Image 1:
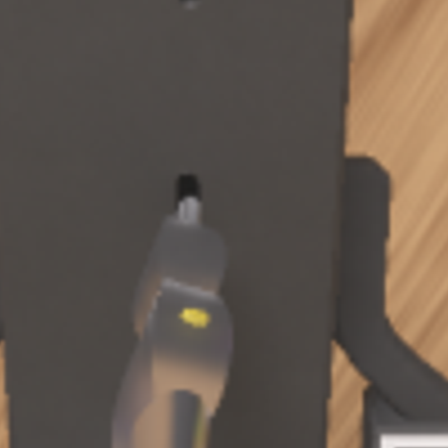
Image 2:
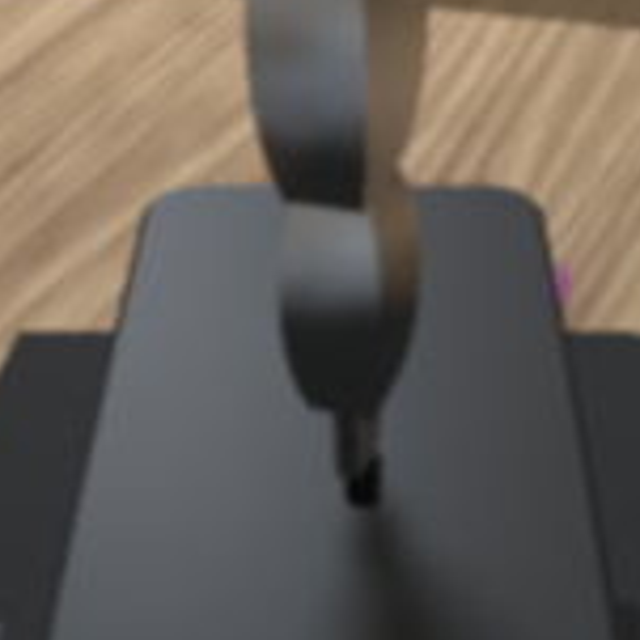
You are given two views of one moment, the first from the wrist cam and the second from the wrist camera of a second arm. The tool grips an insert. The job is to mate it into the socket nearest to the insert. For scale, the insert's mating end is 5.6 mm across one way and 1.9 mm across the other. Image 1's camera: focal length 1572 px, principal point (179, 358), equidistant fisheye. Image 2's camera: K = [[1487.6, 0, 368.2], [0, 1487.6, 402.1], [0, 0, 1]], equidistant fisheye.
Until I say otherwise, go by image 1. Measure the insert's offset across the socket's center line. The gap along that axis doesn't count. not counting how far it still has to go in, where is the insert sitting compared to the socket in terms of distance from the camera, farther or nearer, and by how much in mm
farther, 1 mm
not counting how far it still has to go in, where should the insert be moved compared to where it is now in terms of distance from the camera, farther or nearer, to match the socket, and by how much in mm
nearer, 1 mm
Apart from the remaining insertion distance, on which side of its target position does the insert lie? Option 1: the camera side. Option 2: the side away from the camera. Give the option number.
2
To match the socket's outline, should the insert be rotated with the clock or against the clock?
against
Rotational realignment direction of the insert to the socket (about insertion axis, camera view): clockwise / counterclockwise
counterclockwise
